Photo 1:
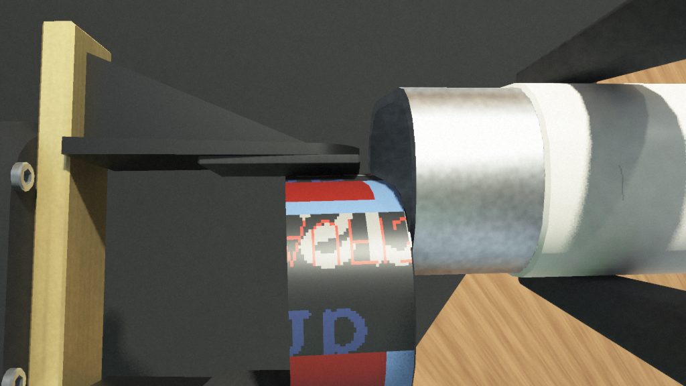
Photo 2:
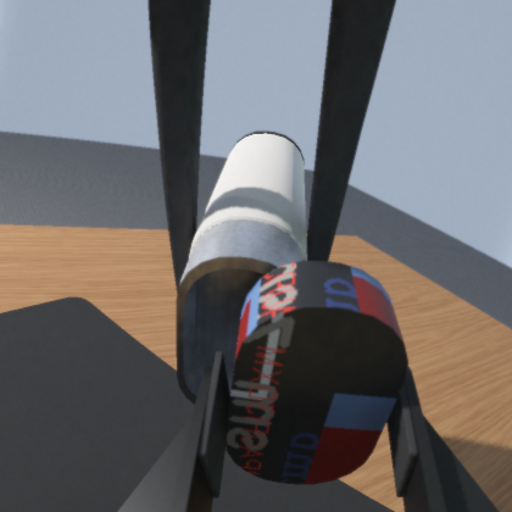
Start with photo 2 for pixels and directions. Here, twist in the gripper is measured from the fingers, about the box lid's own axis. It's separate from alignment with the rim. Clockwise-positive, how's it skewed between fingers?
+11.0°

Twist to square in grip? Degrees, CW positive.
-11.0°

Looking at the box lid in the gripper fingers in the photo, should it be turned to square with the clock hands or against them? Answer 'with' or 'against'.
against

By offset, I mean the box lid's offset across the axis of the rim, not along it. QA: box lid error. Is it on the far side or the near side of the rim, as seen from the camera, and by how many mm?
Far side, 2 mm

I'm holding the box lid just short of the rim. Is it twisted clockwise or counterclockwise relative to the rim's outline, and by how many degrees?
Clockwise, 2.1 degrees.

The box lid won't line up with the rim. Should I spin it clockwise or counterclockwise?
Spin it 2.1° counterclockwise.

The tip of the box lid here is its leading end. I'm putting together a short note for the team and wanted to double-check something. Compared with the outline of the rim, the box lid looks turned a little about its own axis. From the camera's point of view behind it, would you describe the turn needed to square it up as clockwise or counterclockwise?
Counterclockwise

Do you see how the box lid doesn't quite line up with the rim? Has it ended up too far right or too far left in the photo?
It's ended up too far right.
